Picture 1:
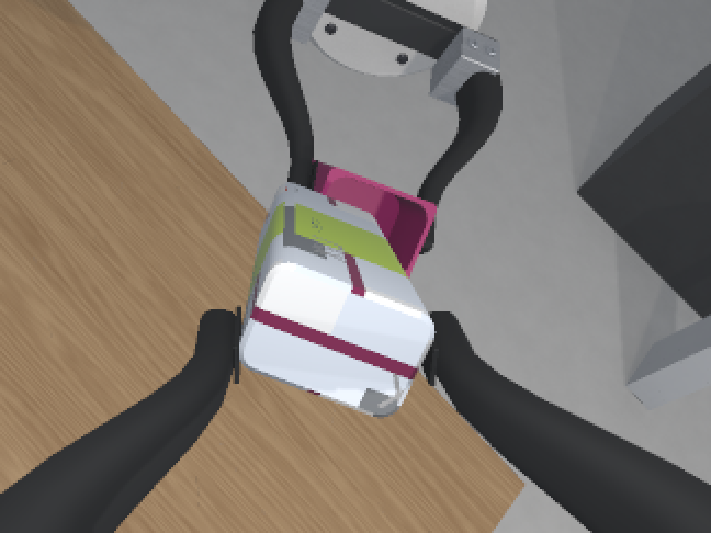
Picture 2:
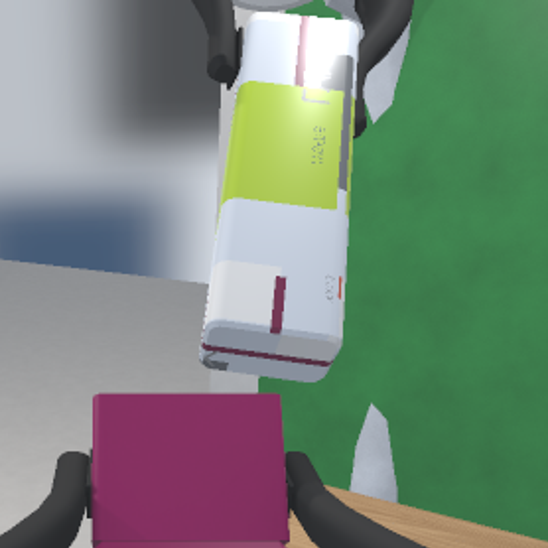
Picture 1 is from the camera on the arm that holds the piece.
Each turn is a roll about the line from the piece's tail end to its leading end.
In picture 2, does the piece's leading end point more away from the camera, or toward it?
Toward
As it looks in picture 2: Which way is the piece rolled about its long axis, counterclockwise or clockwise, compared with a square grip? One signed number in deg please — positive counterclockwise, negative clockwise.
21
